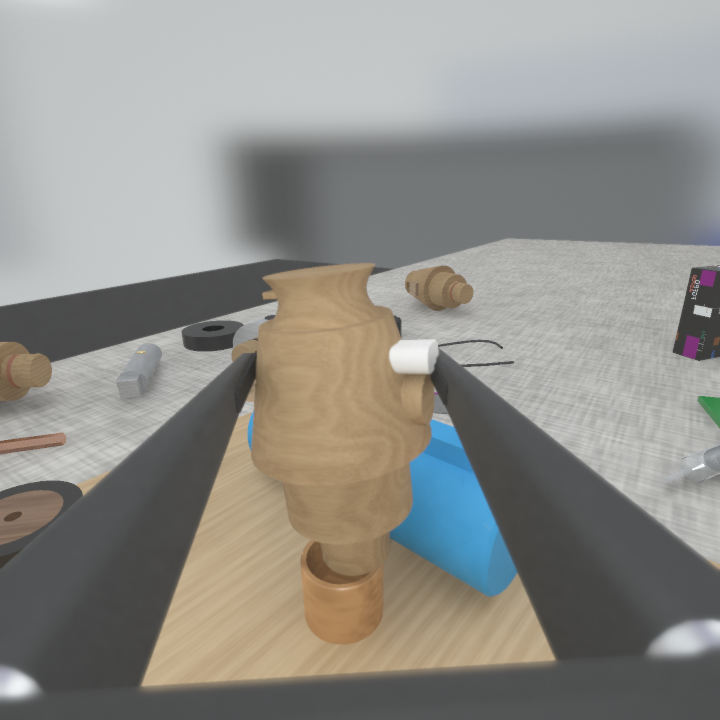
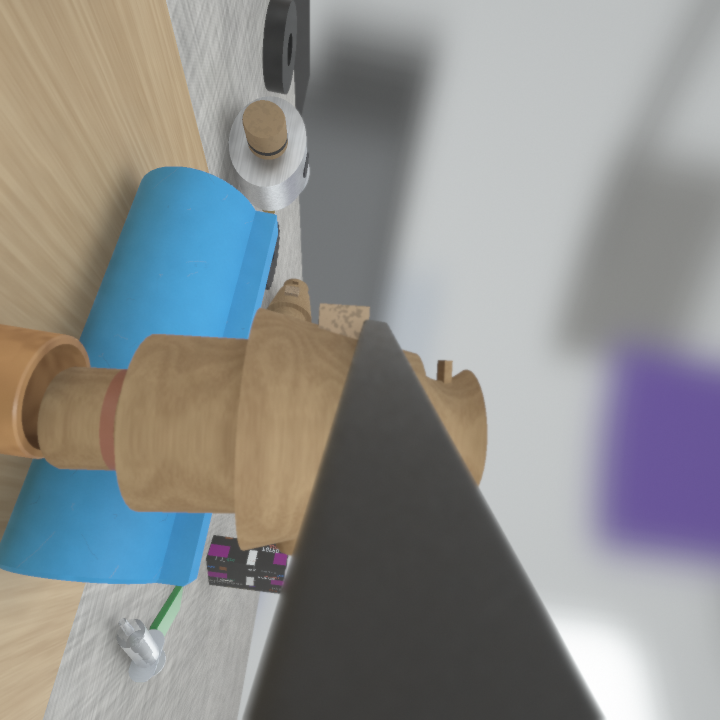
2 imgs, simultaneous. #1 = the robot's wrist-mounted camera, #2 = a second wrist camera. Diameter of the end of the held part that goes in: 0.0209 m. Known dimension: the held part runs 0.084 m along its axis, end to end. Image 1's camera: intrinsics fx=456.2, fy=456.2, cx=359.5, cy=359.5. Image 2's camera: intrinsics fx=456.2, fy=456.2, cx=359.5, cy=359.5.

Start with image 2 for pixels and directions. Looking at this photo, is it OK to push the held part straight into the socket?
Not yet. Swing the held part's back end 7° down in the image, pivoting on its tip. Shift the held part 3.8 mm up in the image and 2.6 mm towards the camera. Then push it straight in.
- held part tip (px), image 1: x=357, y=551
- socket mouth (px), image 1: x=341, y=555
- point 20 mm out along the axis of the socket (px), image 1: x=339, y=500
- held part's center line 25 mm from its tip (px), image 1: x=347, y=478
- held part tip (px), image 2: x=66, y=416
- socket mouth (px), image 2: x=58, y=396
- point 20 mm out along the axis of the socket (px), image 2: x=158, y=411
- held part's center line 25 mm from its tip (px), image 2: x=191, y=421
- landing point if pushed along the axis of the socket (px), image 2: x=60, y=416
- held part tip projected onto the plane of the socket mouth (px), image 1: x=357, y=555
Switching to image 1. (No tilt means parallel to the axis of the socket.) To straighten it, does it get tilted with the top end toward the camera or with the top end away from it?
Top toward
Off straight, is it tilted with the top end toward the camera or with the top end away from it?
Top away
